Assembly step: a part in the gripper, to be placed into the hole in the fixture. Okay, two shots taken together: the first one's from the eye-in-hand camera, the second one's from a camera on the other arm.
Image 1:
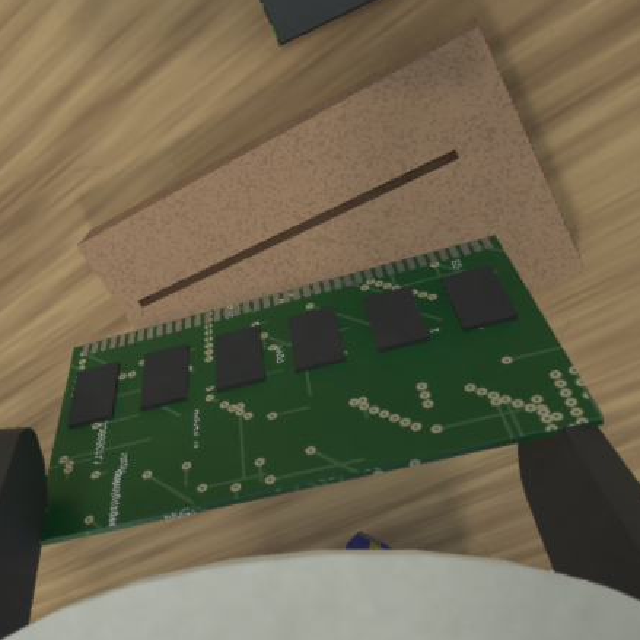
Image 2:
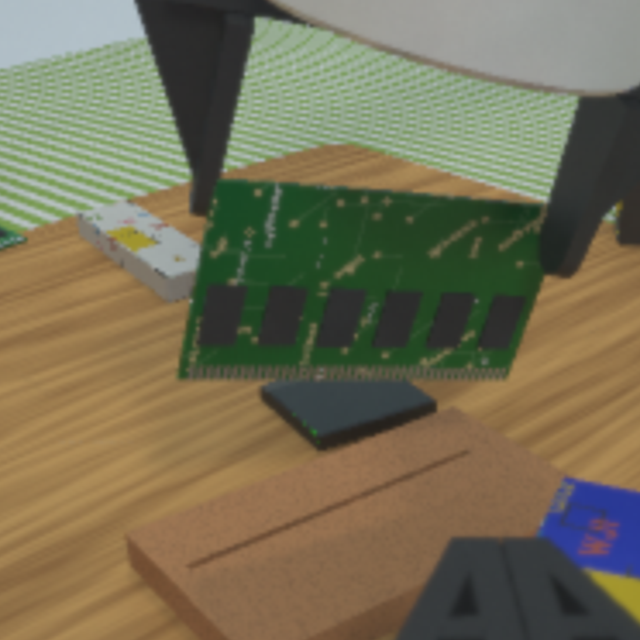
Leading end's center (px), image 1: [274, 296]
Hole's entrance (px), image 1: [281, 237]
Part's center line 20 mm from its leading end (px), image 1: [283, 361]
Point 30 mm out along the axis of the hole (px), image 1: [258, 298]
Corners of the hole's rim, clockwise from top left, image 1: [141, 299], [448, 152], [453, 161], [146, 305]
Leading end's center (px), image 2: [351, 378]
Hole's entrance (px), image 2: [338, 505]
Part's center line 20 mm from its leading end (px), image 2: [372, 306]
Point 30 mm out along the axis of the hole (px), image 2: [336, 398]
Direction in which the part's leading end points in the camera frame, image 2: [-0.24, 0.79, 0.56]
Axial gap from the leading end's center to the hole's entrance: 34 mm
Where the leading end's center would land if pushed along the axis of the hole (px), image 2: [352, 498]
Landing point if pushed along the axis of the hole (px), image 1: [298, 227]
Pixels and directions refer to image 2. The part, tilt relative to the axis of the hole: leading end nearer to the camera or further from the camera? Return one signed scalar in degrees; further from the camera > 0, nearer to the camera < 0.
5
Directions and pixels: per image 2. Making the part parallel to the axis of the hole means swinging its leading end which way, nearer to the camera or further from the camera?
Nearer
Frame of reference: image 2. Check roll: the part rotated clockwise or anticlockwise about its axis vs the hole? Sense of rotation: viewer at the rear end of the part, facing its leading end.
Clockwise
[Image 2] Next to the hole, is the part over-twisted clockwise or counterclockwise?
clockwise
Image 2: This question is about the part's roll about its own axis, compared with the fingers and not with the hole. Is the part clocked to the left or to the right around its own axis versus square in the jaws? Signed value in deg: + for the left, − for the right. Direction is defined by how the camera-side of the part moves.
-14
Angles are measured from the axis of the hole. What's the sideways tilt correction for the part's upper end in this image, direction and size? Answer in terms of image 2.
Left, 14°
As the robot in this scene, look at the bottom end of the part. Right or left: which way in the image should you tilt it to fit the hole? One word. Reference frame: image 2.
right
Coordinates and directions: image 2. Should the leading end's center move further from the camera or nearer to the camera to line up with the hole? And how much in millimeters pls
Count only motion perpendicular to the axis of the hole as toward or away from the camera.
3 mm nearer
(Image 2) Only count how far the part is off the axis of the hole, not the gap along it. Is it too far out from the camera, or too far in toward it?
Too far out from the camera, 3 mm.
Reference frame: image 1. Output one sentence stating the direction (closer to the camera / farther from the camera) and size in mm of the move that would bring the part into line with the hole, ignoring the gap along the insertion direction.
Move it 4 mm farther from the camera.
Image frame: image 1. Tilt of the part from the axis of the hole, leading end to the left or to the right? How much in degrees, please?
15° left
